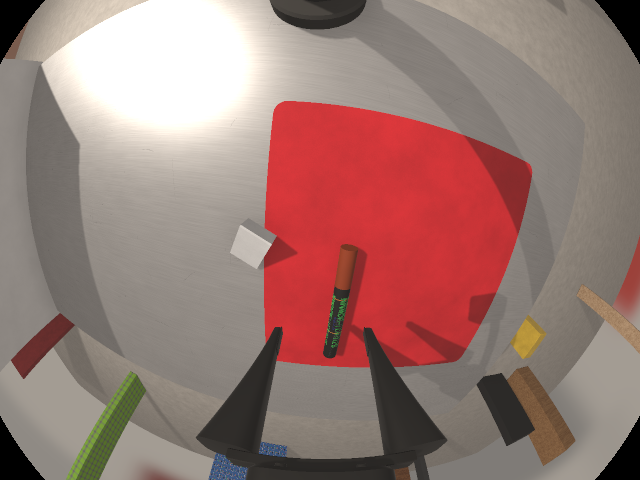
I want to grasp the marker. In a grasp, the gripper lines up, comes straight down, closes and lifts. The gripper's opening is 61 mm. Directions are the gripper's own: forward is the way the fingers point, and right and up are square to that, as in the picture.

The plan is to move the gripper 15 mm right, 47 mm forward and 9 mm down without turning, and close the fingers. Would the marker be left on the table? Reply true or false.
true
